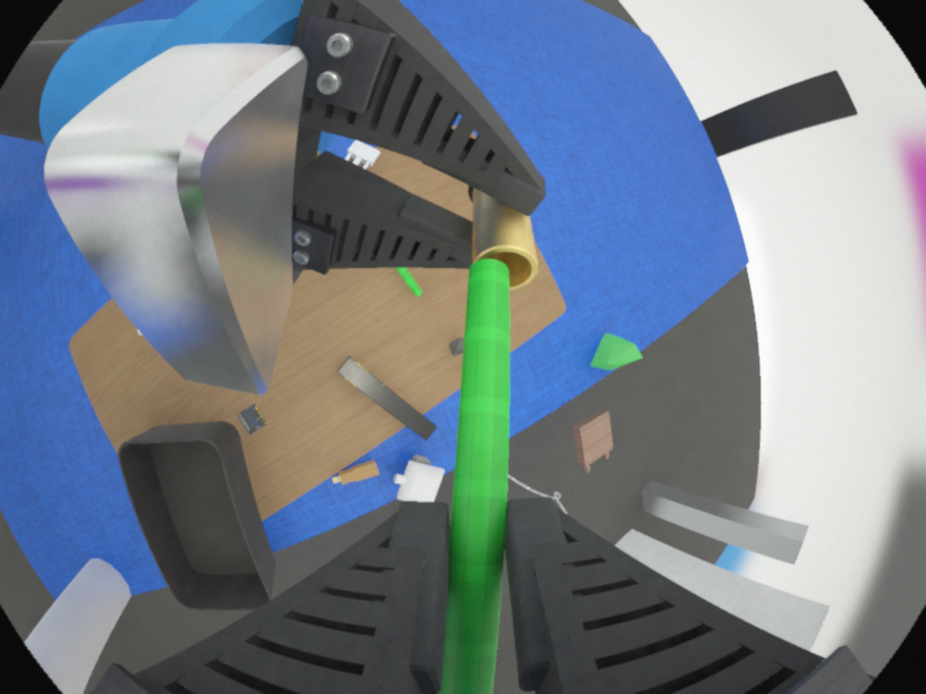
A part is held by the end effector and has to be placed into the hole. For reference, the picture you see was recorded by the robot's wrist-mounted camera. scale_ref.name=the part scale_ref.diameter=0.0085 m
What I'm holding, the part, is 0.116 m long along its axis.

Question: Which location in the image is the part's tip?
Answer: (488, 272)

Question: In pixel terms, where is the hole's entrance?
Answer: (505, 270)

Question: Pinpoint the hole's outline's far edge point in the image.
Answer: (505, 287)

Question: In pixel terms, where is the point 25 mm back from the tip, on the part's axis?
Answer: (485, 382)

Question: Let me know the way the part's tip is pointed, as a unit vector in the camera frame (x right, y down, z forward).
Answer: [0.06, -0.89, 0.46]

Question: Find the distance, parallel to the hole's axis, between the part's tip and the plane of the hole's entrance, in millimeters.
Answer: 2.3 mm

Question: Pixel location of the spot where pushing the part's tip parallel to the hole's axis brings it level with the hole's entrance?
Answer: (488, 264)

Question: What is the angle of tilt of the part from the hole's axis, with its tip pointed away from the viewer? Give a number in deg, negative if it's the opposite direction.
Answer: -1.9

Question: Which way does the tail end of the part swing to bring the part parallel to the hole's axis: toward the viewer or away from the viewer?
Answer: Toward

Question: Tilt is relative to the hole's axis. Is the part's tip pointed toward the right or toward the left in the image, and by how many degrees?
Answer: Toward the right, 2.3°

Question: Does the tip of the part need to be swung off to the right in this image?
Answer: No.

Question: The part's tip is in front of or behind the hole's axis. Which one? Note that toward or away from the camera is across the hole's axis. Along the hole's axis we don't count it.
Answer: In front

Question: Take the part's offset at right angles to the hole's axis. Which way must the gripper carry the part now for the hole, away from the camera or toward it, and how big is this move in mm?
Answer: Away from the camera, 2.2 mm.

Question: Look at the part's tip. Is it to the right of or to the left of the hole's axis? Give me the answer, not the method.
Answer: Left

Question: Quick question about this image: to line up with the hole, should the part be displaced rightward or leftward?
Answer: It should be displaced rightward.

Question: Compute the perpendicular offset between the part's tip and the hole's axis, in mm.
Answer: 4.2
